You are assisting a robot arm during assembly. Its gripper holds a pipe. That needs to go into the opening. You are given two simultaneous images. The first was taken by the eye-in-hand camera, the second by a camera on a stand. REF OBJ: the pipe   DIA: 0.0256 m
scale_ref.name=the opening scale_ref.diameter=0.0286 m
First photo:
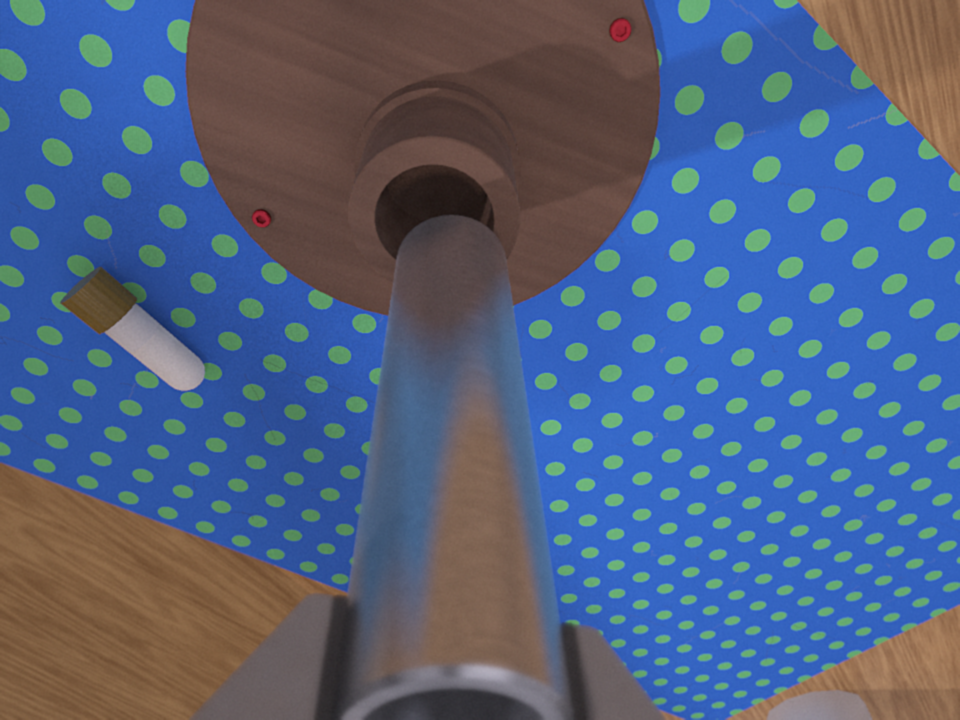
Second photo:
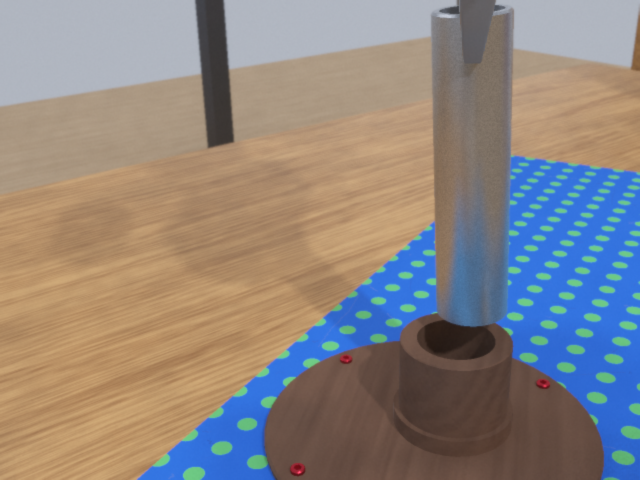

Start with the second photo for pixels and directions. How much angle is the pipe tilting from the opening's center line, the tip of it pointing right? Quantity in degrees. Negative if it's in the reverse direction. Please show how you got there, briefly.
Tip at [471, 308]
50 mm back along its center line: [471, 179]
If it were straight, that would be at [479, 179]
The difference has a component of 7.8 px left
At about 2.99 px/mm, that's 7.8 / 2.99 = 2.6 mm
Its back end leans asin(2.6 / 50) = 3° that way, so its tip points right
Answer: 3
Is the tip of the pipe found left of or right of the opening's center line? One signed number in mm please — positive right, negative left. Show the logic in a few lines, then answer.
Tip at [471, 308], opening at [455, 338]
Gap along the axis ≈ 9.8 mm
Pushed straight in, it lands at [470, 331]
Its miss has a component of 13.8 px right
Scale that way ≈ 2.76 px/mm
Offset = 13.8 / 2.76 = 5.0 mm
Answer: 5.0
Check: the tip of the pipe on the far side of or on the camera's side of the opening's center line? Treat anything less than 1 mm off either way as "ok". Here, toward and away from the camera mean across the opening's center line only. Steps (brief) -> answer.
The second photo: tip at [471, 308], opening at [455, 338]
The first photo: tip at [451, 266], opening at [434, 222]
Let g be the gap along the axis, d the offset away from the second photo's camera, and s the offset to the right in the second photo
s ≈ 5.0 mm
In the second photo it looks 11.4 mm out along the axis: 0.86 g + 0.51 d - 0.01 s = 11.4
In the first photo it looks 4.6 mm across the axis (right is positive): 0.98 d - 0.21 s = 4.6
Solving: g = 9.9 mm, d = 5.8 mm
Answer: Far side
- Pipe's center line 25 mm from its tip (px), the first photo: [451, 324]
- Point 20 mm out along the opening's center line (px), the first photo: [431, 264]
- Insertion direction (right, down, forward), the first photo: [-0.02, -0.62, 0.79]
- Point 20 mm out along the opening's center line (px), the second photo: [458, 290]
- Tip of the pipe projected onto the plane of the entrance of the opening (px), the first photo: [452, 246]
